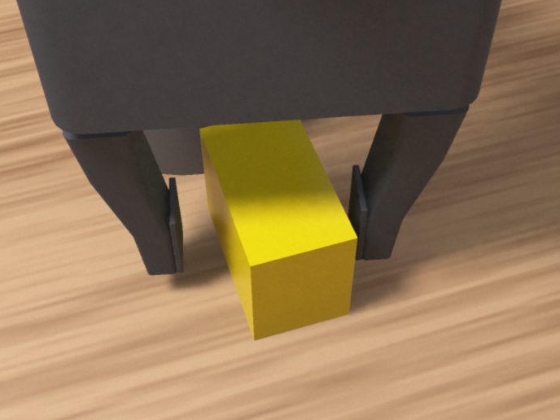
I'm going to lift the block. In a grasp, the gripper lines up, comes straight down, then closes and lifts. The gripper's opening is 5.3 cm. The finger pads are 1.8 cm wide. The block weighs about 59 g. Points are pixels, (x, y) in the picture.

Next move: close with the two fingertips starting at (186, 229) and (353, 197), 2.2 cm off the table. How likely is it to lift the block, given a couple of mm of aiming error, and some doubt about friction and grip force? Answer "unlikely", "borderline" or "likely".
likely
